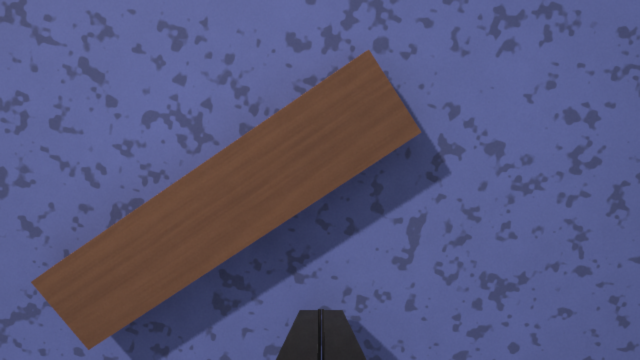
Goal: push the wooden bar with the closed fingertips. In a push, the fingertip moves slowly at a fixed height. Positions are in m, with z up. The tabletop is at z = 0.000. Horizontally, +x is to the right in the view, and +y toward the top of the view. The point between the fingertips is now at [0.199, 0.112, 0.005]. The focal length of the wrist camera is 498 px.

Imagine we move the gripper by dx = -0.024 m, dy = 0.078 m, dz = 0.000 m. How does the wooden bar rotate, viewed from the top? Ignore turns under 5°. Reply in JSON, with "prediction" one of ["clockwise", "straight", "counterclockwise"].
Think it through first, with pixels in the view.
The push goes from [321, 318] to [248, 100].
In the view, it goes mostly up.
The center of mass is at [223, 204].
The push's line passes right of the center of mass.
Pushing up, right of the center of mass, turns it counterclockwise.
Answer: {"prediction": "counterclockwise"}

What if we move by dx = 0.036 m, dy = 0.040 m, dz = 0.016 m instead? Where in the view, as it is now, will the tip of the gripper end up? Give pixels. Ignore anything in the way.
[435, 224]

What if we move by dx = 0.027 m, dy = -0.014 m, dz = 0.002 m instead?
[394, 356]

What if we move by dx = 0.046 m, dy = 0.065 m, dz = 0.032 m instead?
[488, 154]

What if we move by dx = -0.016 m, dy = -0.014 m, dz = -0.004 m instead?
[279, 345]

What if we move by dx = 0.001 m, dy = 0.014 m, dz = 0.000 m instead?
[325, 281]
